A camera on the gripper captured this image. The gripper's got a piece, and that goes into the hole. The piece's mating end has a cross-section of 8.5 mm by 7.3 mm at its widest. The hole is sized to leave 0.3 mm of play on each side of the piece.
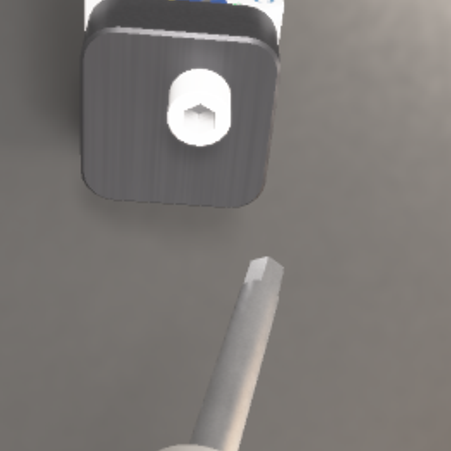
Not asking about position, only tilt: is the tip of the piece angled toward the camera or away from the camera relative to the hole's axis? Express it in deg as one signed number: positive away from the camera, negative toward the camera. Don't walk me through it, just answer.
7

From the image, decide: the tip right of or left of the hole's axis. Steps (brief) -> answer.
Tip at [266, 270], hole at [199, 119]
Gap along the axis ≈ 42.7 mm
Pushed straight in, it lands at [259, 161]
Its miss has a component of 59.6 px right
Scale that way ≈ 4.0 px/mm
Offset = 59.6 / 4.0 = 14.9 mm
Answer: Right

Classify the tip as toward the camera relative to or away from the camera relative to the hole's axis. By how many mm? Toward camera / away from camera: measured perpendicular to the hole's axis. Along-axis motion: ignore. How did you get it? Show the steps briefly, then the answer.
Tip at [266, 270], hole at [199, 119]
Gap along the axis ≈ 42.7 mm
Pushed straight in, it lands at [259, 161]
Its miss has a component of 43.5 px away from the camera
Scale that way ≈ 3.38 px/mm
Offset = 43.5 / 3.38 = 12.9 mm
Answer: 12.9 mm away

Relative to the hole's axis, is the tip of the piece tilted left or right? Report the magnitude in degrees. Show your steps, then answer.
Tip at [266, 270]
50 mm back along its center line: [220, 423]
If it were straight, that would be at [277, 449]
The difference has a component of 56.9 px left
At about 5.57 px/mm, that's 56.9 / 5.57 = 10.2 mm
Its rear end leans asin(10.2 / 50) = 12° that way, so its tip points right
Answer: 12° right
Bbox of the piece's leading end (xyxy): [251, 257, 281, 283]
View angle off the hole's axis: 32°
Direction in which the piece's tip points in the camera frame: [0.19, -0.53, 0.83]
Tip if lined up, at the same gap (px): [196, 225]
